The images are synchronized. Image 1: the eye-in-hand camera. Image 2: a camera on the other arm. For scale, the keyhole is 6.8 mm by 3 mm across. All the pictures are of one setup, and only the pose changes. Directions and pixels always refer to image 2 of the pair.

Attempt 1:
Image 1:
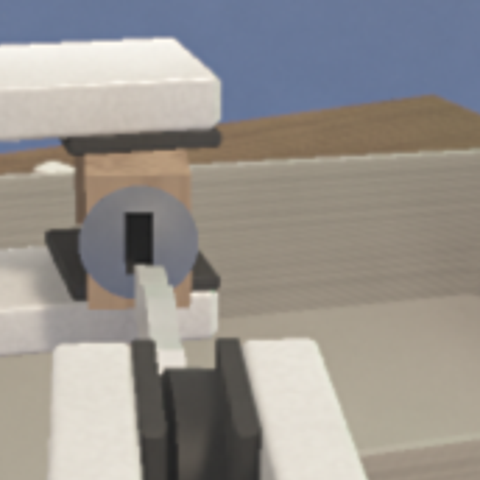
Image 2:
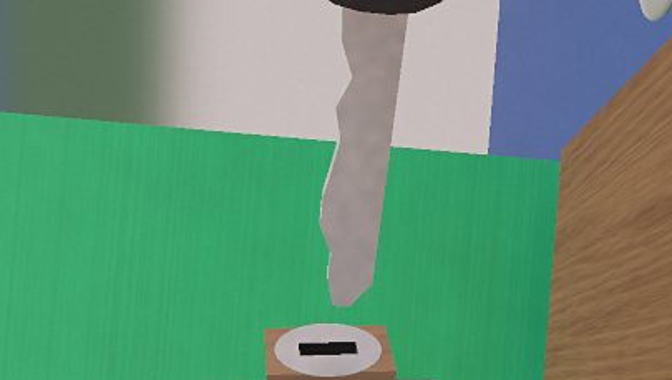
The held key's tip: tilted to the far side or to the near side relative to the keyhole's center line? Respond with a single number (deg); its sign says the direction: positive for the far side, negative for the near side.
-2.5
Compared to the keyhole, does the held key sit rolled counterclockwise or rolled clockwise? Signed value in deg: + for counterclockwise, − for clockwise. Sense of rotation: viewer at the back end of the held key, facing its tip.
-3.4
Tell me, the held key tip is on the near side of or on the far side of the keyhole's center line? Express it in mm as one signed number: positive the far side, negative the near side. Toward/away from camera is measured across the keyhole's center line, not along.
1
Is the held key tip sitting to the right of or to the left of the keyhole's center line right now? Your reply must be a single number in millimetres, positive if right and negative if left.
1
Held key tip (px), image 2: (340, 301)
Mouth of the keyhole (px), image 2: (328, 348)

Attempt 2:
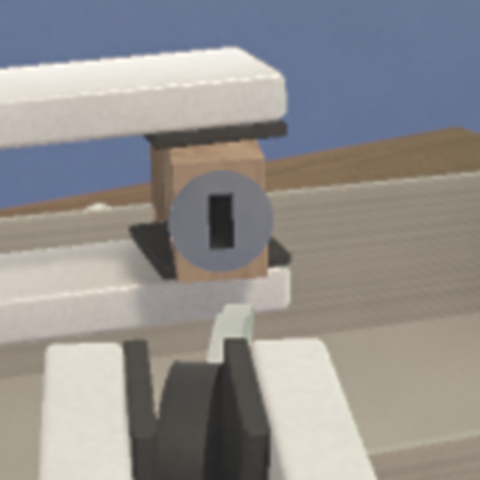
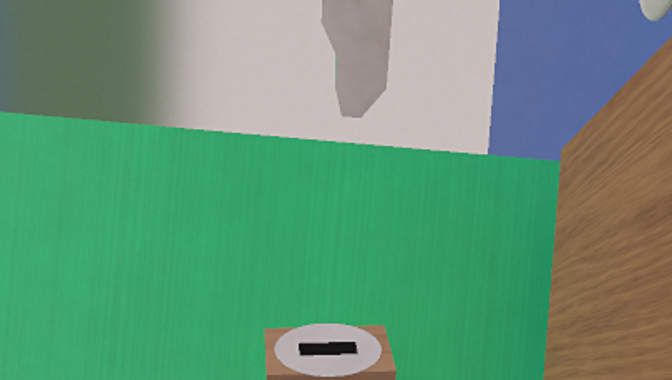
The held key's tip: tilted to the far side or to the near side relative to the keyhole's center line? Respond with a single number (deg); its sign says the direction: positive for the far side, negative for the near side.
10.8
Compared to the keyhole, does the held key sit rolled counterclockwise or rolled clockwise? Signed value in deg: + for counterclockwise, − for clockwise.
-2.9
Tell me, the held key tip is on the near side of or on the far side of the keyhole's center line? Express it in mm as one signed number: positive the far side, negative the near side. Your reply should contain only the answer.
0
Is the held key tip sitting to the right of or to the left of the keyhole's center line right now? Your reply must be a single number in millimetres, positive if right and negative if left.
2
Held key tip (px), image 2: (351, 111)
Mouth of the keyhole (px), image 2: (328, 348)

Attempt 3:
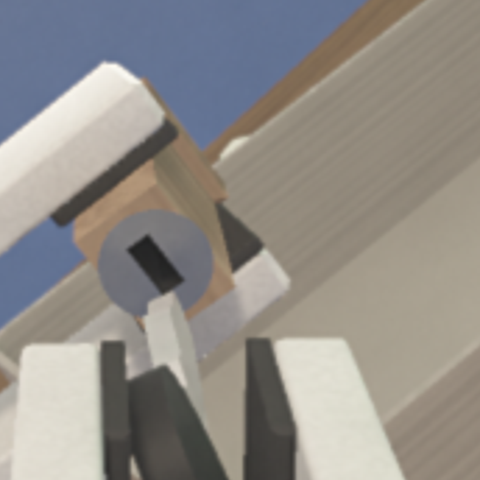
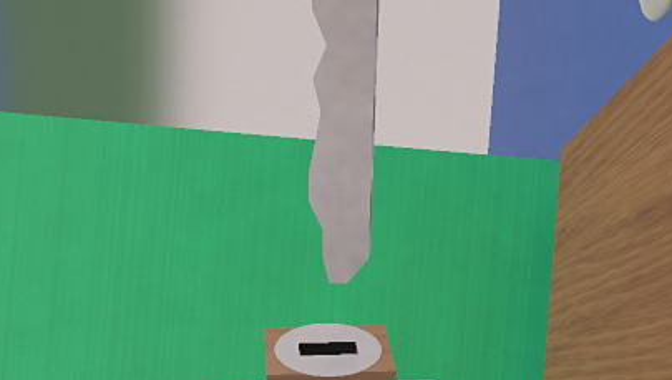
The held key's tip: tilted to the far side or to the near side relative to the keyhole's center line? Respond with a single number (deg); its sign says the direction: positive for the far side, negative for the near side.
-0.3
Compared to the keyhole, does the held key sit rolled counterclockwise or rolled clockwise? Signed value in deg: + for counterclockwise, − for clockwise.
-11.5
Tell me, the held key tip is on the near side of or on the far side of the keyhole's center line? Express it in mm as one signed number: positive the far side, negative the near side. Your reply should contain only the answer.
0
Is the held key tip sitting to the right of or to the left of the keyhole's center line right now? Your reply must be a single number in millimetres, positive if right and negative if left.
1
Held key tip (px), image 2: (339, 277)
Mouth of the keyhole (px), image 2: (328, 348)

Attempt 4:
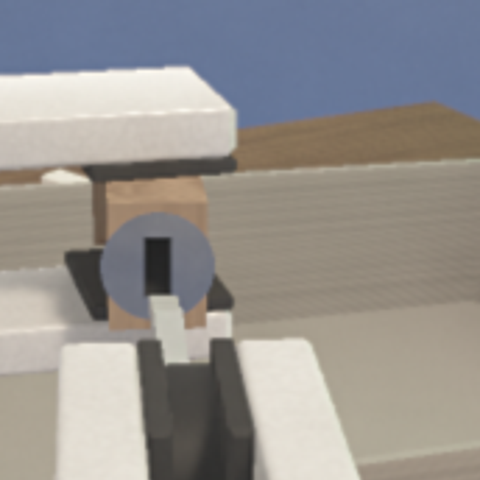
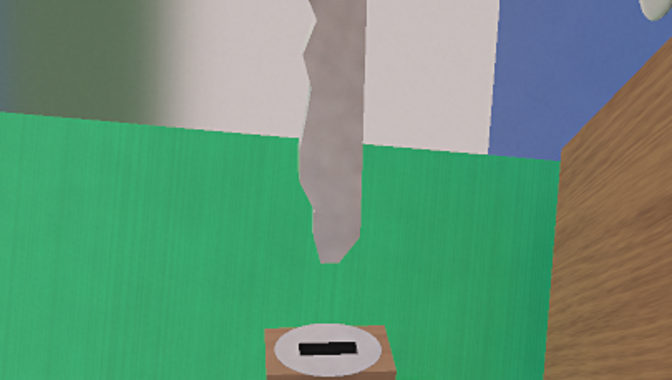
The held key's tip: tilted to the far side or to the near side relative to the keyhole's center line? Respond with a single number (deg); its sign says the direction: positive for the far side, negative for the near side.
0.0
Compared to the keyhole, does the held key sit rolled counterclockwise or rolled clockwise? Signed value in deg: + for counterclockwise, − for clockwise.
0.0
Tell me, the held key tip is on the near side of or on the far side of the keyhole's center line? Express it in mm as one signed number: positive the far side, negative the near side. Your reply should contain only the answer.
0
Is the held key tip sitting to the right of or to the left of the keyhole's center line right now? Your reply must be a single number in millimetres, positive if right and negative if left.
0
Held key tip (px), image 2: (328, 258)
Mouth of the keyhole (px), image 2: (328, 348)

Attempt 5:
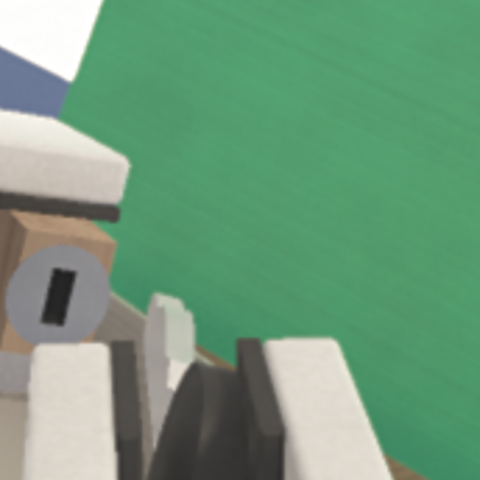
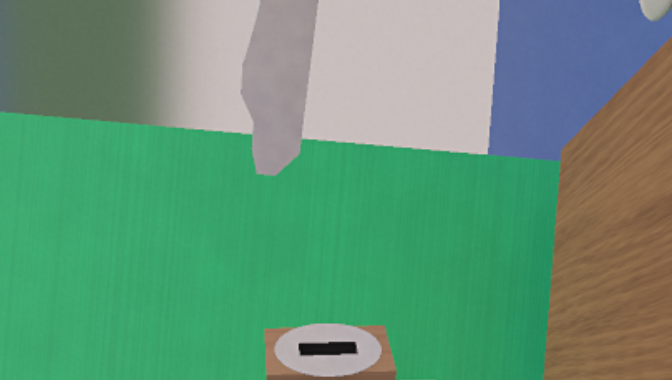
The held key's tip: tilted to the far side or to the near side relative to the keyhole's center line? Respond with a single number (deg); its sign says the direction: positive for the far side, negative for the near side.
17.0
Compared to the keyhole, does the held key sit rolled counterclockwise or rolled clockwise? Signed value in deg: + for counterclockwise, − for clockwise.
-1.3
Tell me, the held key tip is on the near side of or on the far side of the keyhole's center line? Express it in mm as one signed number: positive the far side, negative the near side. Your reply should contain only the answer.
3
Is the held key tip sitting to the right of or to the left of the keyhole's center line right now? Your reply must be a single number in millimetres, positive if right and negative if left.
-7
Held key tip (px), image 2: (266, 167)
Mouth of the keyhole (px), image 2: (328, 348)

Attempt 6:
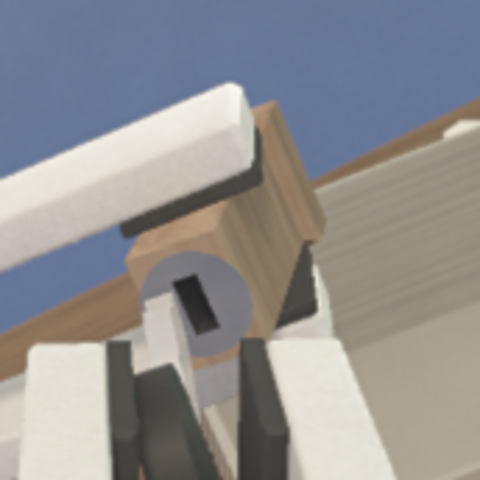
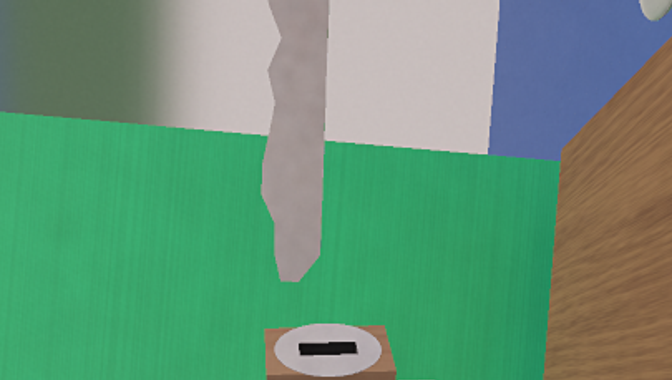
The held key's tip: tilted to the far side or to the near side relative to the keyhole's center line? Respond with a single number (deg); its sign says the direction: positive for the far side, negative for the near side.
-14.8
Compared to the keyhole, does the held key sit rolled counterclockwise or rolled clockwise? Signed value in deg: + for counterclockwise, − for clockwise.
-5.1
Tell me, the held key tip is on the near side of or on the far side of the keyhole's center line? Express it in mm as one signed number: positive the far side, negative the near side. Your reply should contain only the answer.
0
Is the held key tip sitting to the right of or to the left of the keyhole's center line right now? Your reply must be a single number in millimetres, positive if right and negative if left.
-4
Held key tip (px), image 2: (290, 279)
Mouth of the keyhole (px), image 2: (328, 348)
